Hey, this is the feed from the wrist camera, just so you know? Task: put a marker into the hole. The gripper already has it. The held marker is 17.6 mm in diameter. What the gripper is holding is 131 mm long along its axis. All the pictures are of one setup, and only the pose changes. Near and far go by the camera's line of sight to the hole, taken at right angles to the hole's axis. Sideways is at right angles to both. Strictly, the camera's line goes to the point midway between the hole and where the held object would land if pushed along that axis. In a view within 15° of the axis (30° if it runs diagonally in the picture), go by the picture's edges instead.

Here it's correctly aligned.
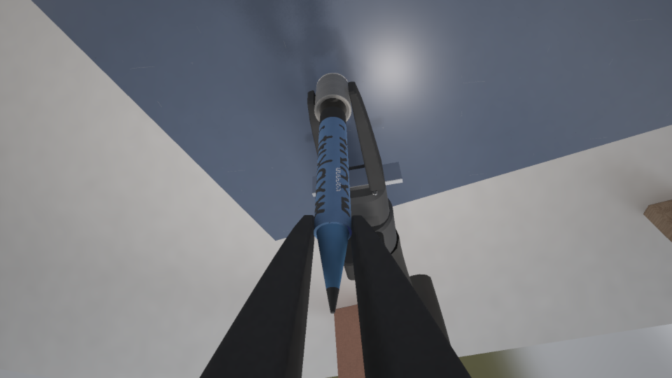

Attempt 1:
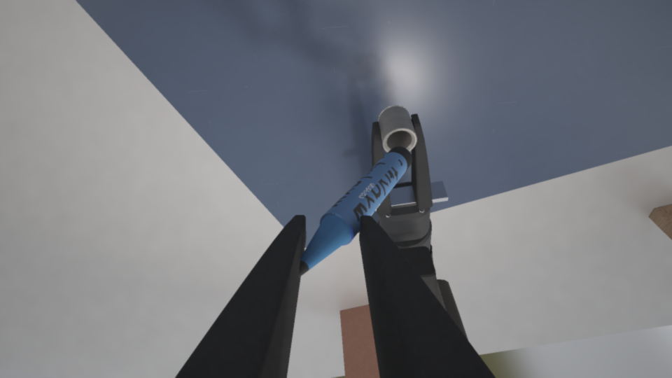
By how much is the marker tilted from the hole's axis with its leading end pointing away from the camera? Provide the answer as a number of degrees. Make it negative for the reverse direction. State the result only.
26
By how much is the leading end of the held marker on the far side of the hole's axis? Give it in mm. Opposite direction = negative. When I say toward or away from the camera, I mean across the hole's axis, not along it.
-4.2
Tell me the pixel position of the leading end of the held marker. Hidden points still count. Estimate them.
[400, 157]
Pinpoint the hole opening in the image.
[399, 142]
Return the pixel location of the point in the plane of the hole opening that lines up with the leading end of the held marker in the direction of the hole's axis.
[395, 139]
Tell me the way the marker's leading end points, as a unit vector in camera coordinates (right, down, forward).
[0.49, -0.43, 0.75]

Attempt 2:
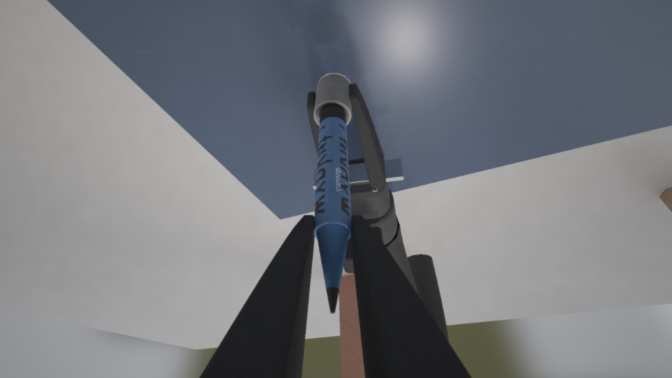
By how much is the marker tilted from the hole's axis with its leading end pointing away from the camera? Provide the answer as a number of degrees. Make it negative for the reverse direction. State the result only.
6
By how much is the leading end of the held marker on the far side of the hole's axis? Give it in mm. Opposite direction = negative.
-0.3
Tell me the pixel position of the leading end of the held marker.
[332, 117]
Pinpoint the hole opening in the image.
[332, 116]
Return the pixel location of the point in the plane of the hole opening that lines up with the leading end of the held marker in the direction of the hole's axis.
[332, 116]
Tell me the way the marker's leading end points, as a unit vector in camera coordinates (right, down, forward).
[0.01, -0.73, 0.68]

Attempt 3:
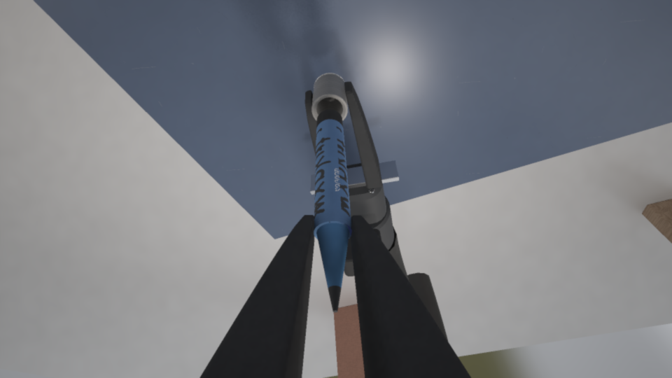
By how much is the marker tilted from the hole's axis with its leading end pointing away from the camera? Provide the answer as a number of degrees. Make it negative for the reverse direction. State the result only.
1
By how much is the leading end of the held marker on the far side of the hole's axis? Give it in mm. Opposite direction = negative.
-0.2
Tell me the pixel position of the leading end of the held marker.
[329, 120]
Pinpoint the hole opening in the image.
[329, 111]
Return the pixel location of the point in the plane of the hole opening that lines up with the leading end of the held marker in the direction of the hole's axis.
[329, 110]
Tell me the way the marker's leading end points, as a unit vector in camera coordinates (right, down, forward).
[-0.01, -0.72, 0.70]

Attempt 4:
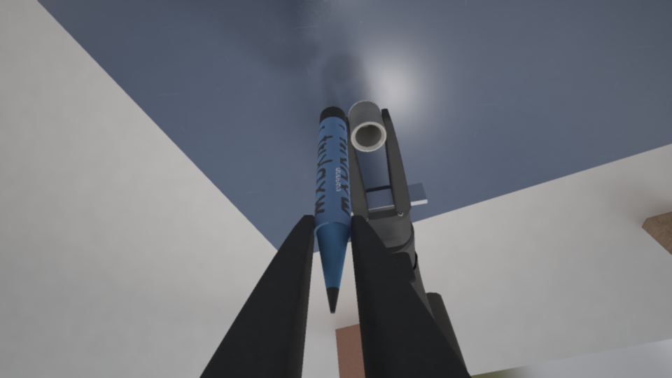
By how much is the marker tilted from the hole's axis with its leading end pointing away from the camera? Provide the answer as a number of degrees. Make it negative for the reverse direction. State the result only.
-3
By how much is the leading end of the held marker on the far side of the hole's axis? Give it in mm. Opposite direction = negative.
-20.6
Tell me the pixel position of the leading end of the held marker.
[332, 117]
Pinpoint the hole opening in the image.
[368, 137]
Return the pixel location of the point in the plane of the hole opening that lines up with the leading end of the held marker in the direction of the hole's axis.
[332, 116]
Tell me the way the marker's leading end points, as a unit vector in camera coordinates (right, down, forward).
[0.01, -0.73, 0.68]
